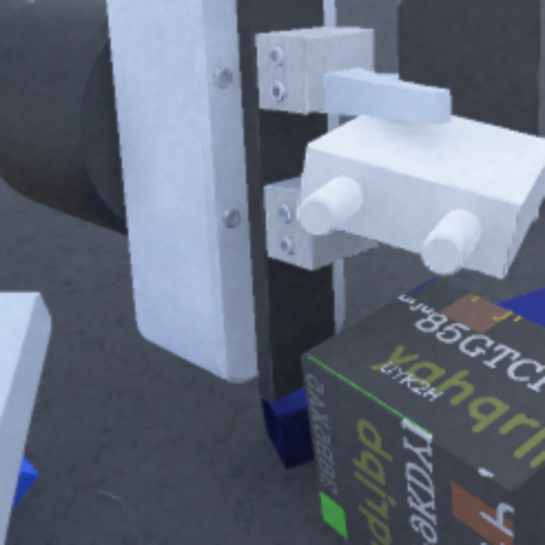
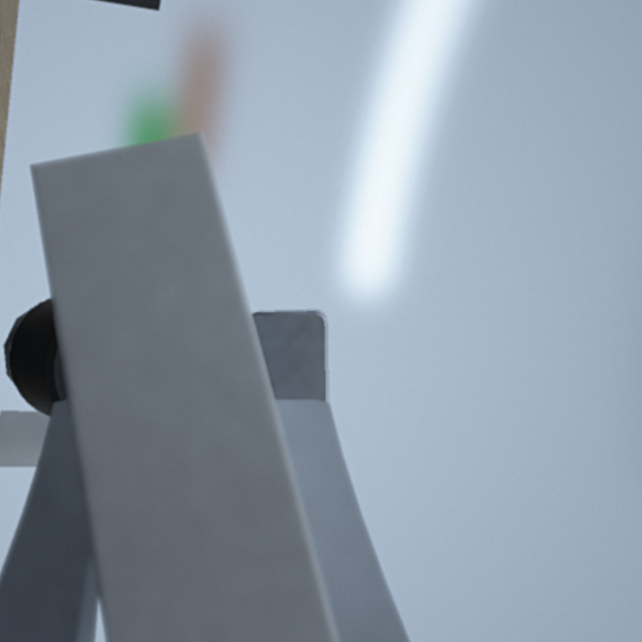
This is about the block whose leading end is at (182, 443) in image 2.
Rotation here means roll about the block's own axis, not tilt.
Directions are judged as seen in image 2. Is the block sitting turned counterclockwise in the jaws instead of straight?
yes

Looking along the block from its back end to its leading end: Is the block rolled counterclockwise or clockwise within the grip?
counterclockwise

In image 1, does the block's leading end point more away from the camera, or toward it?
toward

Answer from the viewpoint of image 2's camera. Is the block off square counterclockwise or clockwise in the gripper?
counterclockwise

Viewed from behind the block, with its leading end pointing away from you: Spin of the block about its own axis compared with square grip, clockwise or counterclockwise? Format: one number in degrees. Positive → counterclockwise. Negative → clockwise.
+13
